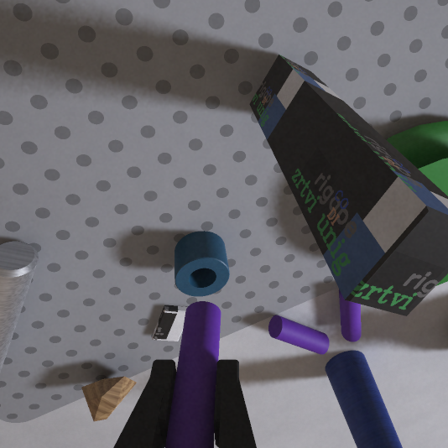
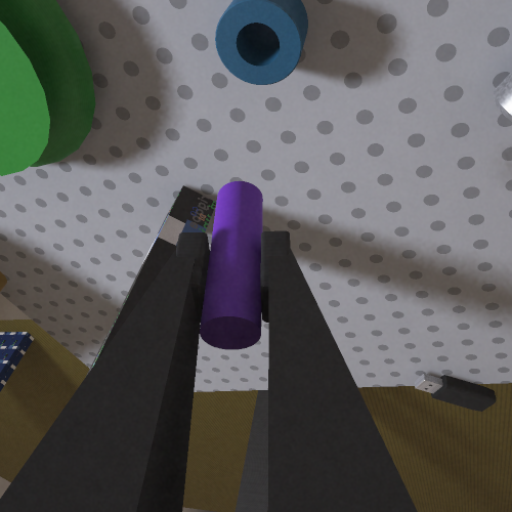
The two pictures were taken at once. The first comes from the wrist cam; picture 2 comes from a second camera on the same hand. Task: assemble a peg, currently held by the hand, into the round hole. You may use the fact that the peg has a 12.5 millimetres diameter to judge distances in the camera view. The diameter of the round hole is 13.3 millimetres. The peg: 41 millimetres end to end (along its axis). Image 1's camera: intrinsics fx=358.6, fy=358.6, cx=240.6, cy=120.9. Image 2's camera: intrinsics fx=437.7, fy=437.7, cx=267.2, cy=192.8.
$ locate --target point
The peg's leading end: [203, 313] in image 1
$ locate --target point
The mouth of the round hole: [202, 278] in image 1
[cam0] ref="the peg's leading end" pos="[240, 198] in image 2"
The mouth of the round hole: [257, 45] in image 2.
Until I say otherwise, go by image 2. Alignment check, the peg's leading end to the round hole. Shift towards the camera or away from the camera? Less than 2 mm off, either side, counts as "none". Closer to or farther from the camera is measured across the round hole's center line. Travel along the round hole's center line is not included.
towards
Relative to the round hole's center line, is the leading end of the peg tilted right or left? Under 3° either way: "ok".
left
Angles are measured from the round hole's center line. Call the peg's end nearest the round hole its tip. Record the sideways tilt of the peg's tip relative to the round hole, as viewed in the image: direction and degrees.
Left, 9°
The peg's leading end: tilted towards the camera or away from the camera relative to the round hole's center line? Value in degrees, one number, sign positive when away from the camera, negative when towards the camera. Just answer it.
4
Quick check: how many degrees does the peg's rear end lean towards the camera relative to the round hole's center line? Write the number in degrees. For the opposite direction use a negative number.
4
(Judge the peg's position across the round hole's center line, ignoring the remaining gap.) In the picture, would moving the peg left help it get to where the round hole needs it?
Yes
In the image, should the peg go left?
Yes
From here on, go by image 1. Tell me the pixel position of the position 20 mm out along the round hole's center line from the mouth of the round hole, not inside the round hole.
[206, 316]
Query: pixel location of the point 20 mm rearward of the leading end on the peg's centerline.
[197, 373]
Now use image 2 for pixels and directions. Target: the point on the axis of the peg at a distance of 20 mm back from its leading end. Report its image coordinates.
[236, 253]
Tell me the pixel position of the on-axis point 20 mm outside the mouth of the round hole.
[243, 75]
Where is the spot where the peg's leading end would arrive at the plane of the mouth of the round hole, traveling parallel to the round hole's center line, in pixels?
[264, 124]
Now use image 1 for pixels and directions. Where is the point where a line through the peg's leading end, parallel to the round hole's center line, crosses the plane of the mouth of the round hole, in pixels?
[196, 235]
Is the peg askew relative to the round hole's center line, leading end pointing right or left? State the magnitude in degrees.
10° right
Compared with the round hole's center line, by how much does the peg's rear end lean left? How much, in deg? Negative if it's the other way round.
10
